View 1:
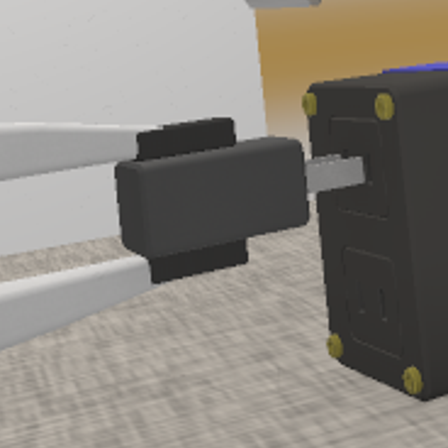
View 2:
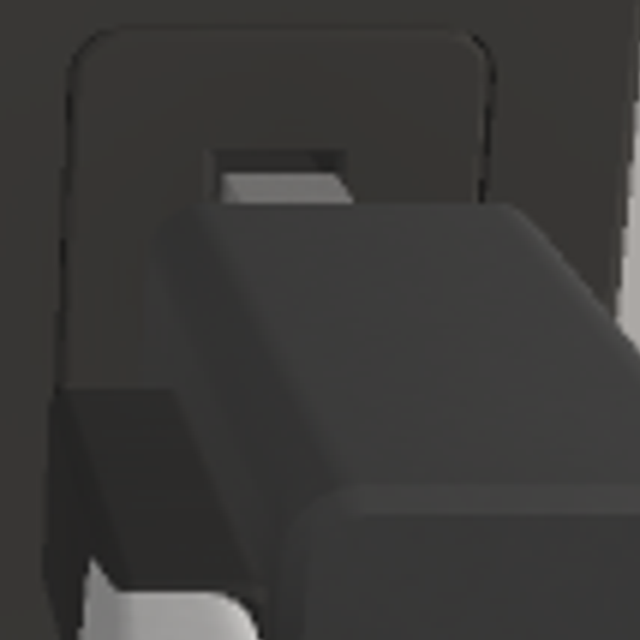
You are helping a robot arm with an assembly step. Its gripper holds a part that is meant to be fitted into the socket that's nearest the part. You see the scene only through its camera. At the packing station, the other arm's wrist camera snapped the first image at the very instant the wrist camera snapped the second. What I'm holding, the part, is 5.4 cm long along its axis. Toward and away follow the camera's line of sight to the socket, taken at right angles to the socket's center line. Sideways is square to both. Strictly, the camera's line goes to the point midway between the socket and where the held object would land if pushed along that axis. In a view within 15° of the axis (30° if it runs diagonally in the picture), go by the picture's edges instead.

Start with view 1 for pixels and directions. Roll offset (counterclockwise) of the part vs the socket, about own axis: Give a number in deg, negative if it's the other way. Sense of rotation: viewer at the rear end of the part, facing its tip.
0

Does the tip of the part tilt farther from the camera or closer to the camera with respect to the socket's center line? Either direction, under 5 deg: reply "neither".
neither

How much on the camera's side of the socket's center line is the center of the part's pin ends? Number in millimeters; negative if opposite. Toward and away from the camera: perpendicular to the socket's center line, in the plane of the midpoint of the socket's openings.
0.1

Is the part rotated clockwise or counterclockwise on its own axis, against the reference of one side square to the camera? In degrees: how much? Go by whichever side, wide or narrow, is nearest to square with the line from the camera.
clockwise, 8 deg
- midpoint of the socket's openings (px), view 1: [357, 166]
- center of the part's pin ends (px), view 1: [352, 167]
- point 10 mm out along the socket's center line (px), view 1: [319, 173]
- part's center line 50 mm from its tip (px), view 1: [148, 205]
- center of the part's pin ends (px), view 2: [272, 289]
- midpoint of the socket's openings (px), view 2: [269, 279]
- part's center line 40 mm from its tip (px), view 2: [441, 593]
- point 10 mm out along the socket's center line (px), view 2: [303, 341]
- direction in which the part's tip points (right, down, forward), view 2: [0.00, -0.29, 0.96]
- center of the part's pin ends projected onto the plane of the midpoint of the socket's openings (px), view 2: [267, 280]
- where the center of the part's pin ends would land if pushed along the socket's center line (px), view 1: [357, 166]

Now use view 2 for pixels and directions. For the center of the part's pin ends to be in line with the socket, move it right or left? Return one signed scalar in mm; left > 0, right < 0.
-0.1

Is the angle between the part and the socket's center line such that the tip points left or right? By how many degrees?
0 deg
